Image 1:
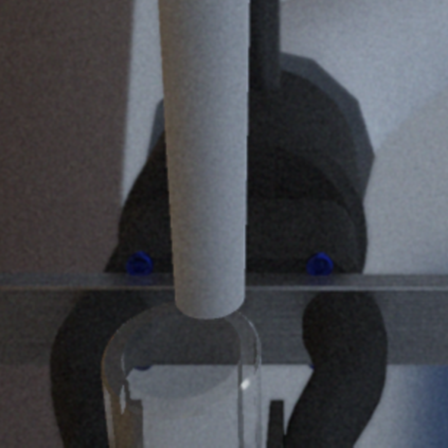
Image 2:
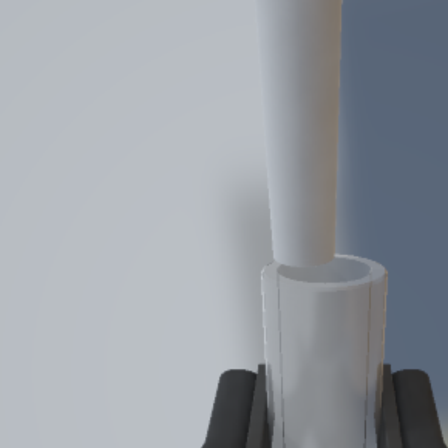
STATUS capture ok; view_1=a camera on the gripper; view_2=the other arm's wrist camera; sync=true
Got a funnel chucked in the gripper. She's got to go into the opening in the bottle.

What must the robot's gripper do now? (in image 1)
Tilt the funnel's back end 5.7° towards the camera, pivoting on its tip. Move the funnel 3.7 mm left and 4.8 mm towards the camera. Then guide it straight in.
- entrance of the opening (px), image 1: [182, 351]
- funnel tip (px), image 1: [210, 297]
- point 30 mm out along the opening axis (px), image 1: [168, 131]
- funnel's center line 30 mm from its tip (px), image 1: [205, 69]
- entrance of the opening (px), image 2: [324, 269]
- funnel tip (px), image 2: [304, 255]
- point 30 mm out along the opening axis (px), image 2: [324, 36]
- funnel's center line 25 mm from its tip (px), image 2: [299, 48]
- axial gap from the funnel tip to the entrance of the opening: 3.4 mm
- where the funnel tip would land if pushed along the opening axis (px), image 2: [304, 279]
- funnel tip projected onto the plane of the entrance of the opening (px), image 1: [211, 319]
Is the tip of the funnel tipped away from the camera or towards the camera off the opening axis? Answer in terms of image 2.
away
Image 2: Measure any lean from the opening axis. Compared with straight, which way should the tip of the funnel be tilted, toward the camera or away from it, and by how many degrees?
Toward the camera, 5.8°
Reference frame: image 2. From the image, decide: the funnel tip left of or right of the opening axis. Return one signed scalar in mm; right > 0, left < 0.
-2.9
